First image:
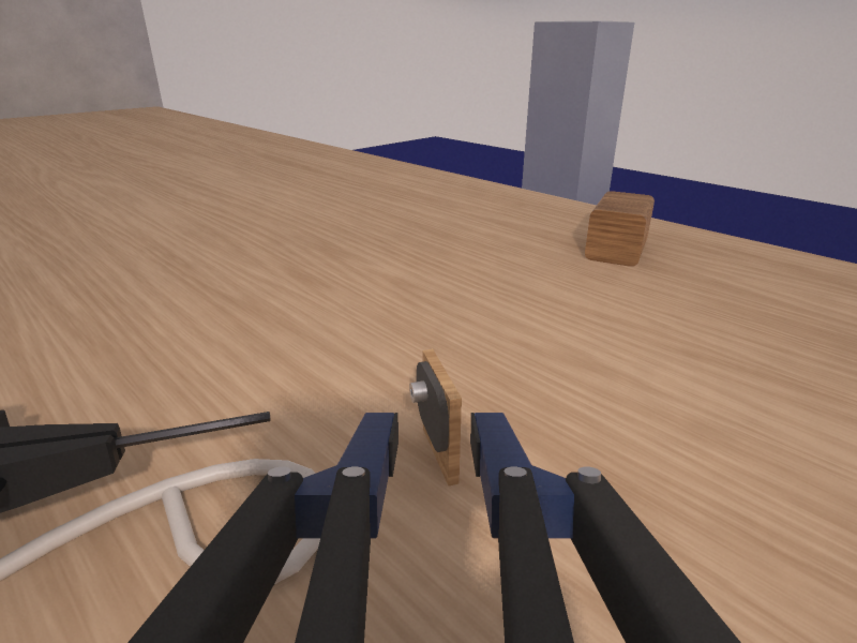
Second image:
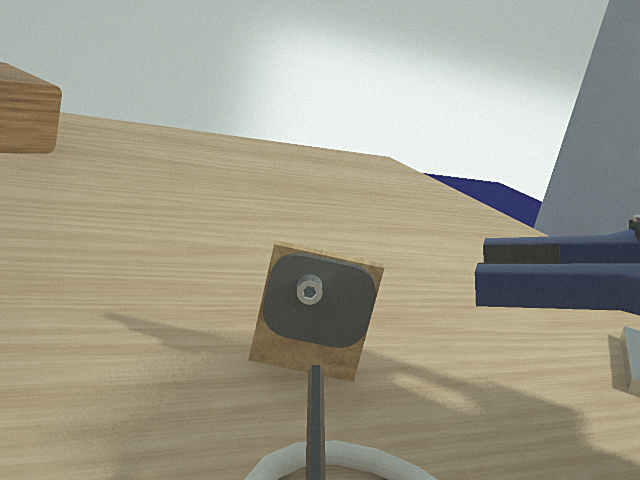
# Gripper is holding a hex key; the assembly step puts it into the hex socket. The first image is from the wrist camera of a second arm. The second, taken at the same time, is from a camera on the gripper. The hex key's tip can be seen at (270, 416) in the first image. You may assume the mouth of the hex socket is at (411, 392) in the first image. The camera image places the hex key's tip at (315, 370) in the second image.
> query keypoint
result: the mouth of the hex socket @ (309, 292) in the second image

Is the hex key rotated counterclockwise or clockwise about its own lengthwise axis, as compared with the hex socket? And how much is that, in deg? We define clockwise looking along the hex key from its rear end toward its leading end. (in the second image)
counterclockwise, 13°
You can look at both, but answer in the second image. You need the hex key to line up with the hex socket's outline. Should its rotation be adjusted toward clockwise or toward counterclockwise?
It should be adjusted toward clockwise.
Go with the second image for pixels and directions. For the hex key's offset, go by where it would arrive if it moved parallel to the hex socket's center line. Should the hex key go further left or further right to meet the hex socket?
left
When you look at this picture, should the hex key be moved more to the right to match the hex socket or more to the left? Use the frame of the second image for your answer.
left
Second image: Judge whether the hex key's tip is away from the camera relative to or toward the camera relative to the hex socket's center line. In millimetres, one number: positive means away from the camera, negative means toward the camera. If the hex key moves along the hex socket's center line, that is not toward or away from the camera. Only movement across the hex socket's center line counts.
-1.4
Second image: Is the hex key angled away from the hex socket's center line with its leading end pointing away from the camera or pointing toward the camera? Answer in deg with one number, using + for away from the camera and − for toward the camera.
0
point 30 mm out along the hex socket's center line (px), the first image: (331, 406)
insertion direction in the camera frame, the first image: [0.96, -0.13, 0.26]
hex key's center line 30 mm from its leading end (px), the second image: (315, 446)
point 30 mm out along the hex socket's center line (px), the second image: (308, 335)
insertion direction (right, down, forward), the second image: [0.00, -0.30, 0.96]
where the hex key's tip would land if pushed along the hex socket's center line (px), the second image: (316, 288)
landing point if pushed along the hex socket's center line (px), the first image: (412, 391)
